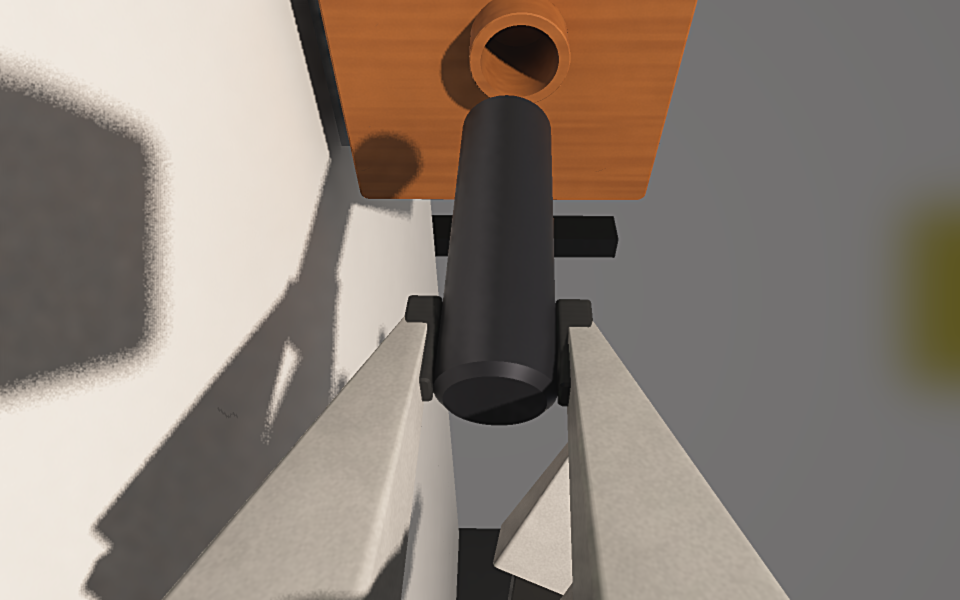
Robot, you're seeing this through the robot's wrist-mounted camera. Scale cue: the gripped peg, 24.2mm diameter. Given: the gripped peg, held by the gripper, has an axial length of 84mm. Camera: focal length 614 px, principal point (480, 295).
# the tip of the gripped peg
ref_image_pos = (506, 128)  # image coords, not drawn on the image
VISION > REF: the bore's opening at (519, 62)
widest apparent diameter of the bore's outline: 79 px
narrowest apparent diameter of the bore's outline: 71 px
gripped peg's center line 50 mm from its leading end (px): (500, 268)
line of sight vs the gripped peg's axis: 38°
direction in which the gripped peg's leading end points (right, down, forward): [0.05, -0.79, 0.60]
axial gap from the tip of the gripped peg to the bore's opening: 36 mm
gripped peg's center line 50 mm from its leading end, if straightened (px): (508, 266)
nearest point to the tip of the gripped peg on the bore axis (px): (522, 134)
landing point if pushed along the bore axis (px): (505, 57)
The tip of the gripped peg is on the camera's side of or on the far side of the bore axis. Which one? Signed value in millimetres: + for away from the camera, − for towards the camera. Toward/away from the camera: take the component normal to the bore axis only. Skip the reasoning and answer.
-2
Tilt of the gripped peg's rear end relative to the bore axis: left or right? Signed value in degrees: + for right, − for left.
-2
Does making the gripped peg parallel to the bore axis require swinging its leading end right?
no
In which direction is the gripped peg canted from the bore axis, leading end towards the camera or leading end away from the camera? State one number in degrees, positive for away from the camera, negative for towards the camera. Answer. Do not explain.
-1
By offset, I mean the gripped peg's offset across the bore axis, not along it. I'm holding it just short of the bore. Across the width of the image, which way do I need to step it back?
To the right.
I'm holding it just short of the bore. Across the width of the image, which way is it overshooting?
To the left.
